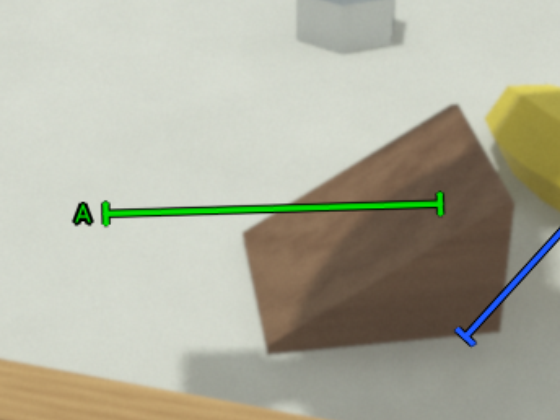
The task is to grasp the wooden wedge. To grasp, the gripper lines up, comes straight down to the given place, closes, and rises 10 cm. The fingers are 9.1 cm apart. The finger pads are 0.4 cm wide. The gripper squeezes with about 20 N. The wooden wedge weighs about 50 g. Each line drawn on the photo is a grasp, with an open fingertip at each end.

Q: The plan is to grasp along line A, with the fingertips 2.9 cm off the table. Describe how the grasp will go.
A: A finger hits the wooden wedge on the way in.
